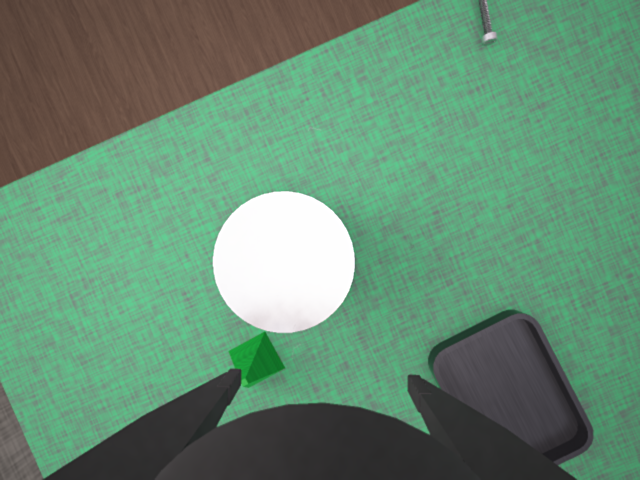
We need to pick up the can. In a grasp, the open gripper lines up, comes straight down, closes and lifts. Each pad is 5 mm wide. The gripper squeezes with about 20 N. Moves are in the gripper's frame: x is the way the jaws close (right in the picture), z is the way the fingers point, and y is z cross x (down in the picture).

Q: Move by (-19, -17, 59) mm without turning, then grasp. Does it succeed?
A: No.

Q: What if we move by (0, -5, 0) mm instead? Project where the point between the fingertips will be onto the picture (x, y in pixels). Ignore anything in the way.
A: (324, 369)

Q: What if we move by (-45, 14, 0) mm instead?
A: (226, 406)

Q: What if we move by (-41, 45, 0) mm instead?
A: (234, 471)

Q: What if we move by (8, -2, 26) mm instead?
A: (339, 357)

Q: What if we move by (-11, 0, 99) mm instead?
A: (310, 324)

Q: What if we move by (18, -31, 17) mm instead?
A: (361, 306)

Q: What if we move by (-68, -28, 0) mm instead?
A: (180, 315)
